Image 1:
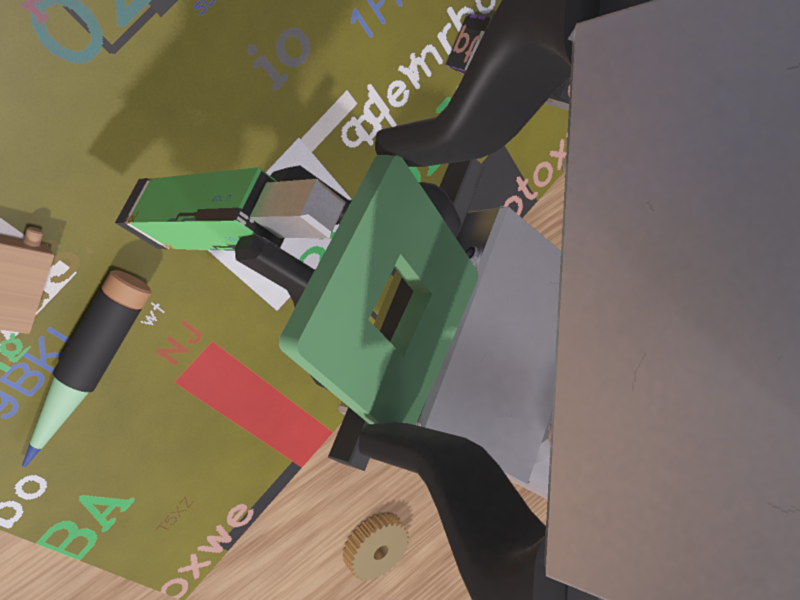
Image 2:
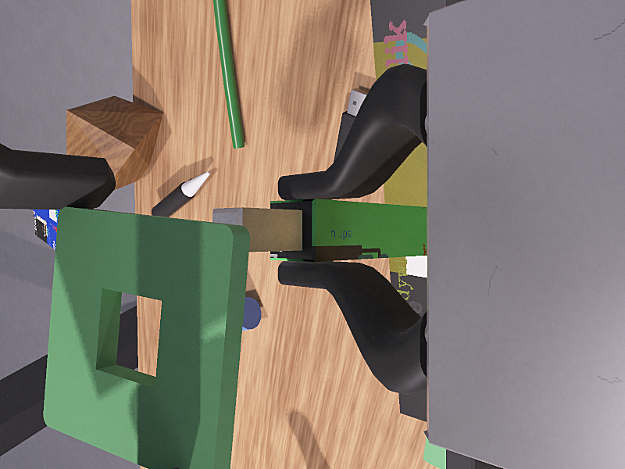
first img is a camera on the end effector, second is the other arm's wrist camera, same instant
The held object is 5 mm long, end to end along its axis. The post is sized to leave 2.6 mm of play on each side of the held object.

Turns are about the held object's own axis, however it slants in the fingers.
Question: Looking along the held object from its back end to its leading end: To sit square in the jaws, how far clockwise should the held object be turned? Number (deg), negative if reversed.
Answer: -30

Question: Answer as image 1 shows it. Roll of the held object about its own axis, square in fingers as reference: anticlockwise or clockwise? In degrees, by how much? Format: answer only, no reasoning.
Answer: clockwise, 30 degrees
